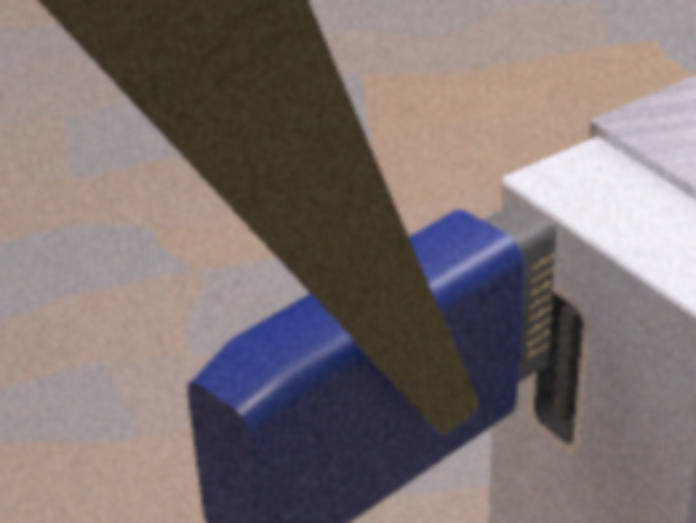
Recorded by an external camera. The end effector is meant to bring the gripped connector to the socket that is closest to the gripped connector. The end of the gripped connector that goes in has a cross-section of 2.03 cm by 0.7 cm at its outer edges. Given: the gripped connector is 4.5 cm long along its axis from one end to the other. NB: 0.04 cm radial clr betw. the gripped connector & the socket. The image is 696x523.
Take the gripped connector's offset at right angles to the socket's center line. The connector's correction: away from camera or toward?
Away from the camera.
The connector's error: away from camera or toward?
Toward the camera.
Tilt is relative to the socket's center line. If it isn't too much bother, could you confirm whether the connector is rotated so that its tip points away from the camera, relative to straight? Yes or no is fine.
Yes
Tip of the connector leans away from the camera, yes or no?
Yes
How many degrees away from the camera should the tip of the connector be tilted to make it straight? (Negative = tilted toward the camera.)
-5°
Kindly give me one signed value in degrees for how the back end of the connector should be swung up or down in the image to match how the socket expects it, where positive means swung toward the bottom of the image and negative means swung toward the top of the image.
-5°
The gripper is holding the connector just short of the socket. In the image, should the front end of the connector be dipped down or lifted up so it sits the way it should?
down
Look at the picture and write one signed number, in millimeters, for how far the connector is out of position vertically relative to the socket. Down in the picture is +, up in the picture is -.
-10 mm
